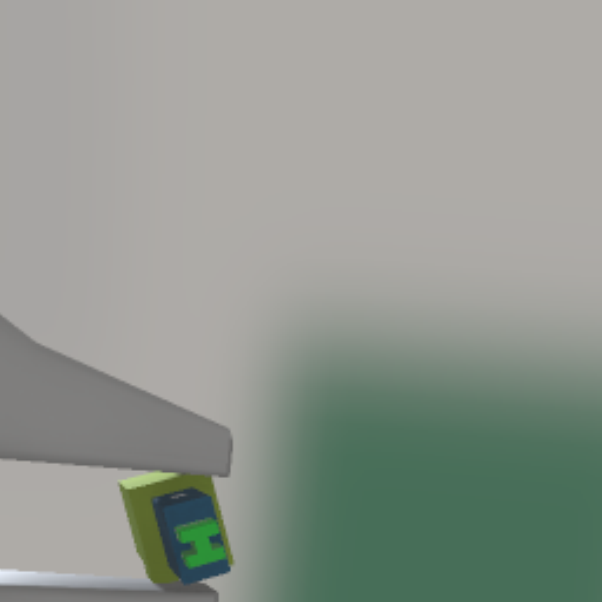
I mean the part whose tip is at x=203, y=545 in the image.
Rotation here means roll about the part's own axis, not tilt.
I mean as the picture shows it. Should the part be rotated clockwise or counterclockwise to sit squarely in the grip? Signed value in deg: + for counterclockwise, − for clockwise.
-20

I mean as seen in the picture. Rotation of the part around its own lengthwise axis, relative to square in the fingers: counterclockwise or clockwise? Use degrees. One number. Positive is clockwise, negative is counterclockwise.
-20

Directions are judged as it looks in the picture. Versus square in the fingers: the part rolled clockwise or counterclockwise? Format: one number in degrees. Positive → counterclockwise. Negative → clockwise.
20
